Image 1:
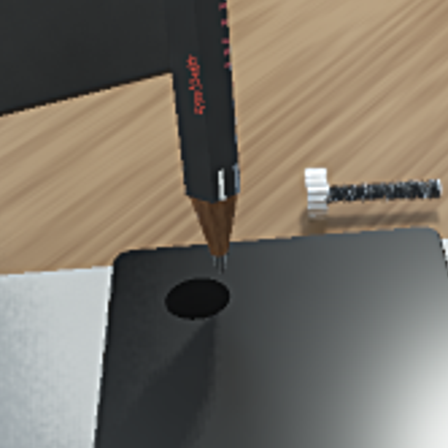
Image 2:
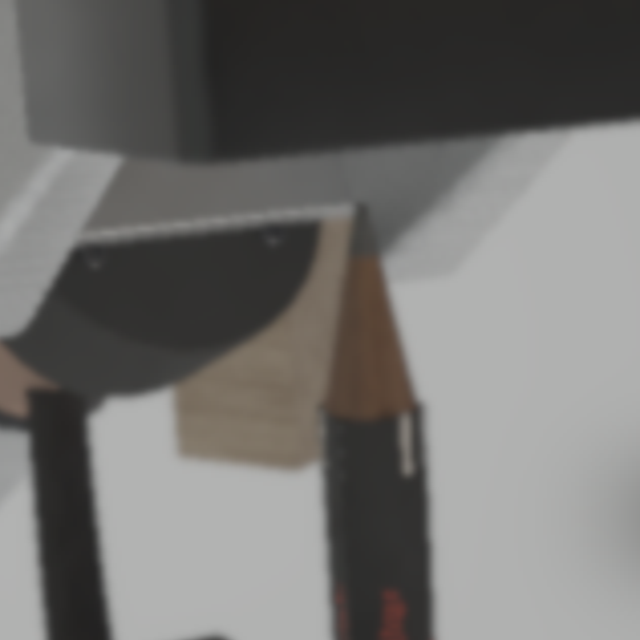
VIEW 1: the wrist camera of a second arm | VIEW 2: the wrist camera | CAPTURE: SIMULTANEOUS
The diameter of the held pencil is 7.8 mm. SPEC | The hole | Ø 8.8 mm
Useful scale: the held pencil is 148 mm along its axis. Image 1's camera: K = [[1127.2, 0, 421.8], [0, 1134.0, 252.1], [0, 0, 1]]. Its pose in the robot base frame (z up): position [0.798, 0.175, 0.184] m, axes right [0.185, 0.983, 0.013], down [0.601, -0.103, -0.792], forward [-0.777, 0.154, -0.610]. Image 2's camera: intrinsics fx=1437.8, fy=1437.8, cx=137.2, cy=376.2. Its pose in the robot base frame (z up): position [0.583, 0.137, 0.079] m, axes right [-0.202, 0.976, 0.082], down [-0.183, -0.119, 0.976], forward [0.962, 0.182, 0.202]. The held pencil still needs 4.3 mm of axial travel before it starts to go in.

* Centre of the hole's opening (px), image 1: (197, 298)
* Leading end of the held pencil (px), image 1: (221, 271)
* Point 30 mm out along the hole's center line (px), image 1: (170, 105)
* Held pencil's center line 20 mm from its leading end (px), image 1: (209, 148)
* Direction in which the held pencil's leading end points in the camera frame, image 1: [-0.04, 0.76, 0.65]
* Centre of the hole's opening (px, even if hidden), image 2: (307, 144)
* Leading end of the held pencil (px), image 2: (360, 202)
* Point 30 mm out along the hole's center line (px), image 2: (331, 565)
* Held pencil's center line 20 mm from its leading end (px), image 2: (374, 477)
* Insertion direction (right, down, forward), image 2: [-0.08, -0.98, -0.20]
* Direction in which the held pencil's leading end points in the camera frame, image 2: [-0.09, -0.96, -0.26]
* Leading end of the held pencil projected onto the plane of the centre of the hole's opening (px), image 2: (357, 139)
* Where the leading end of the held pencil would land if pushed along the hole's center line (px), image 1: (224, 296)

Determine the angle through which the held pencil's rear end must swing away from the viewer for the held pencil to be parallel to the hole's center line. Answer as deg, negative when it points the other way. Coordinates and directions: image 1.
+3

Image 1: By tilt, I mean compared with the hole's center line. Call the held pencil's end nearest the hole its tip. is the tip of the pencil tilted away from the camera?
yes

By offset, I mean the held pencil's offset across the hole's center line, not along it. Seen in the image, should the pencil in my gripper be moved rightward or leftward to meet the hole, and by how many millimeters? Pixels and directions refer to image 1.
Leftward, 3.6 mm

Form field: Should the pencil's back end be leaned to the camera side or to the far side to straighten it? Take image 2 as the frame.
The back end should be leaned 3° to the camera side.

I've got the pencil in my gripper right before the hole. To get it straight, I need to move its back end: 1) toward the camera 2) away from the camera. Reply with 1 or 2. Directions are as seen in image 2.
1

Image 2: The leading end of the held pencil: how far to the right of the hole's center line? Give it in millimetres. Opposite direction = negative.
+3.3

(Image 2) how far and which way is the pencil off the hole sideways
3.3 mm right
